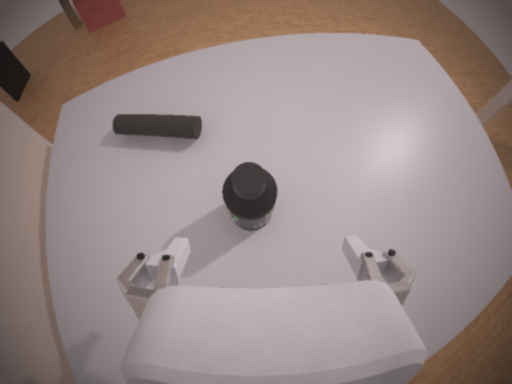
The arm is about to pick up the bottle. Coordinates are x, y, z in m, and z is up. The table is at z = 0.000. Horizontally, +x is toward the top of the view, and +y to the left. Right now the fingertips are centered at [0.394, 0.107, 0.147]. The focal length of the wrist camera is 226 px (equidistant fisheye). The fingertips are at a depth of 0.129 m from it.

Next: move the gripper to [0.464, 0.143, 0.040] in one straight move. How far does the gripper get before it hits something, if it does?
About 0.119 m

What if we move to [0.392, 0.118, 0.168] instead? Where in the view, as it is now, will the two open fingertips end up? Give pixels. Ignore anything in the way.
[157, 243] and [338, 243]

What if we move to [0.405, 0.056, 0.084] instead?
[268, 239] and [366, 235]

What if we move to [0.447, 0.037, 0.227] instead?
[338, 70] and [485, 109]

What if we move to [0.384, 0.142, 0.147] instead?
[137, 256] and [286, 262]
